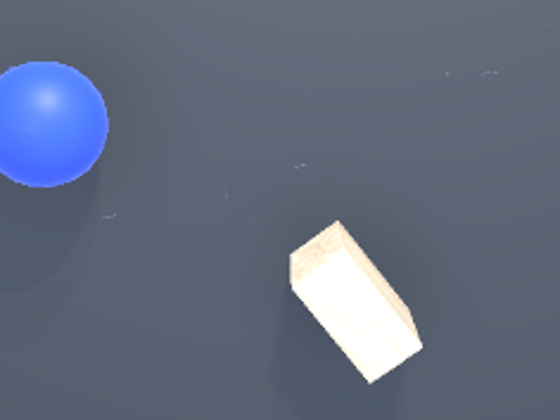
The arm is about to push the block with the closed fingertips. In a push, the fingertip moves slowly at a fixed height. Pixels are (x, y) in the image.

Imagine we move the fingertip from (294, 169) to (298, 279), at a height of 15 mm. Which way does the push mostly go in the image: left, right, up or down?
down

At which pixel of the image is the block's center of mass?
(353, 299)

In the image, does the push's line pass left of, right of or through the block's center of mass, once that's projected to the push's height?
Left of it

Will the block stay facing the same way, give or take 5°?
No.
